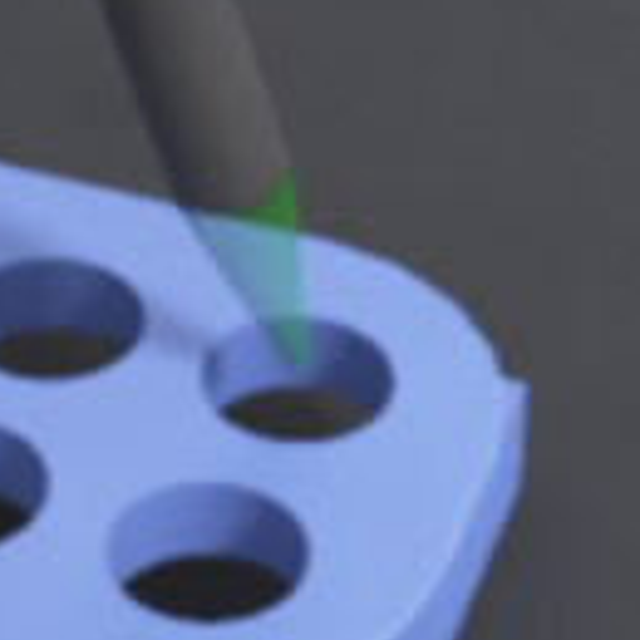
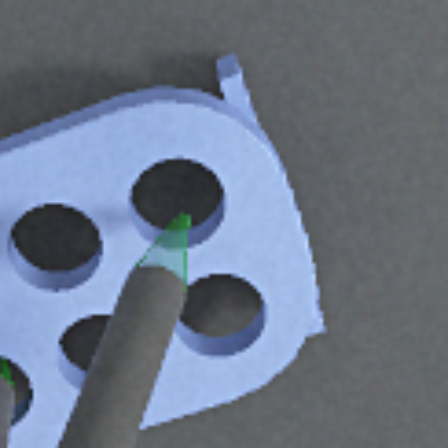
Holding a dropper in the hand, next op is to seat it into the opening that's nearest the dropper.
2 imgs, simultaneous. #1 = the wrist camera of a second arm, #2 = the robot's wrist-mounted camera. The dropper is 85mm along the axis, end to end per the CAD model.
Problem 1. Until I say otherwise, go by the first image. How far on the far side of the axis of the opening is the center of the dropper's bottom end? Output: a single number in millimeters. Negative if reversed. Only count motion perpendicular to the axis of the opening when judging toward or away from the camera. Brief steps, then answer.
The first image: leading end at [297, 363], opening at [297, 378]
The second image: leading end at [182, 218], opening at [177, 204]
Let g be the gap along the axis, d the offset away from the first image's camera, and s the offset to the right in the first image
s ≈ 0.0 mm
In the first image it looks 1.2 mm out along the axis: 0.76 g + 0.65 d = 1.2
In the second image it looks 2.1 mm out along the axis: 0.39 g - 0.77 d - 0.51 s = 2.1
Solving: g = 2.7 mm, d = -1.3 mm
Answer: -1.3
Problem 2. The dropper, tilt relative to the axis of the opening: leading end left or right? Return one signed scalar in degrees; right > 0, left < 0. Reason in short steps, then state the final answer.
Leading end at [297, 363]
30 mm back along its center line: [185, 54]
If it were straight, that would be at [308, 42]
The difference has a component of 123.1 px left
At about 13.72 px/mm, that's 123.1 / 13.72 = 9.0 mm
Its tail end leans asin(9.0 / 30) = 17° that way, so its leading end points right
Answer: 17
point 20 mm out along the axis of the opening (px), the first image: [304, 170]
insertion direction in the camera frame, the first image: [-0.03, 0.87, 0.49]
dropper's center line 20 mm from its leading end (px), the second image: [152, 296]
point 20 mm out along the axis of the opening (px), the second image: [180, 260]
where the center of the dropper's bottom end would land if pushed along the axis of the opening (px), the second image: [182, 211]
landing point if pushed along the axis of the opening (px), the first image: [296, 389]
